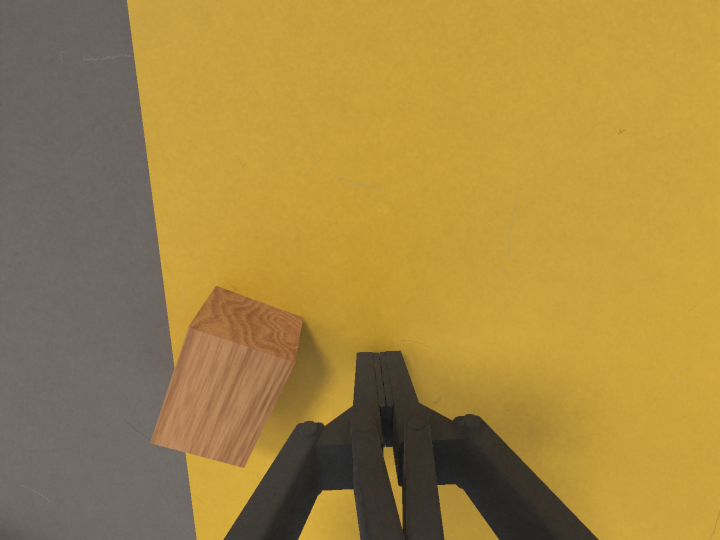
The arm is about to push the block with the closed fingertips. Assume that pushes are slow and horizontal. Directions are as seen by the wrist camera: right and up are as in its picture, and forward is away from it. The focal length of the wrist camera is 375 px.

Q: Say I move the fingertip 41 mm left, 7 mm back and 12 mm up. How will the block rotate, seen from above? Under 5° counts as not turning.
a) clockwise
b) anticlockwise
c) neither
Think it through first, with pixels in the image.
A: The push goes from (378, 371) to (263, 343).
In the image, it goes mostly left.
The center of mass is at (230, 377). Projected to the push's height, it's at (235, 365).
The push's line passes above the center of mass.
Pushing left, above the center of mass, turns it counterclockwise.
Answer: b

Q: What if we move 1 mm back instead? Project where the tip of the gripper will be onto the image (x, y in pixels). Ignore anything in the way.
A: (378, 372)

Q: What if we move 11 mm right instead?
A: (407, 371)
